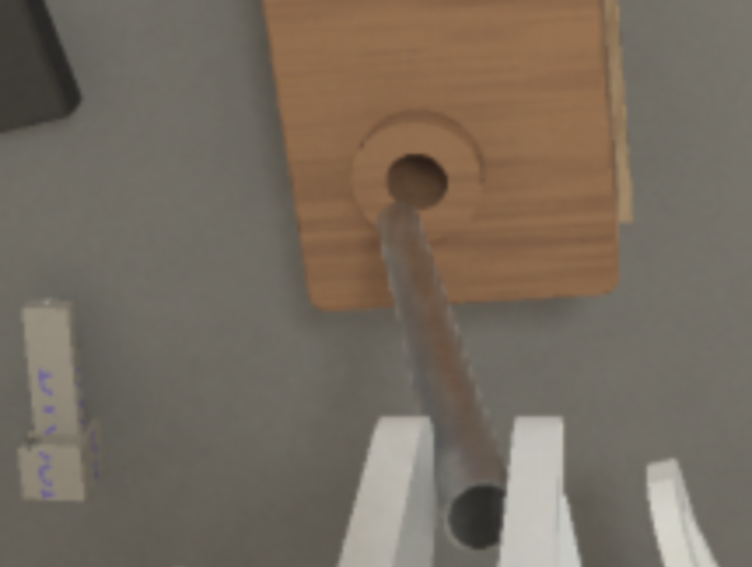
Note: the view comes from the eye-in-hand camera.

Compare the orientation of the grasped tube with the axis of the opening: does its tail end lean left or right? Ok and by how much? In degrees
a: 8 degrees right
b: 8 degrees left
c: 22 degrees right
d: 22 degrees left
a
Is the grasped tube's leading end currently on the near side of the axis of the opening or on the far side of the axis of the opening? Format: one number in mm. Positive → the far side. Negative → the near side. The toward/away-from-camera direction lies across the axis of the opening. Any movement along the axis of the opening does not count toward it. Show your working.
Tip at (398, 222), opening at (416, 182)
Gap along the axis ≈ 15.3 mm
Pushed straight in, it lands at (409, 185)
Its miss has a component of 5.3 px to the far side
Scale that way ≈ 4.88 px/mm
Offset = 5.3 / 4.88 = 1.1 mm
Answer: 1.1
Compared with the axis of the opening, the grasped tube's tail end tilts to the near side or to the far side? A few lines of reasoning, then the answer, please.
Tip at (398, 222)
50 mm back along its center line: (423, 309)
If it were straight, that would be at (349, 380)
The difference has a component of 78.7 px to the near side
At about 6.08 px/mm, that's 78.7 / 6.08 = 12.9 mm
Its tail end leans asin(12.9 / 50) = 15° that way, so its tip points to the far side
Answer: near side
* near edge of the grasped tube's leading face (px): (403, 202)
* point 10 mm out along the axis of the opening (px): (409, 205)
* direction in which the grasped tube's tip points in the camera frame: [-0.22, -0.13, 0.97]
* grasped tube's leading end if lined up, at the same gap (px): (405, 219)
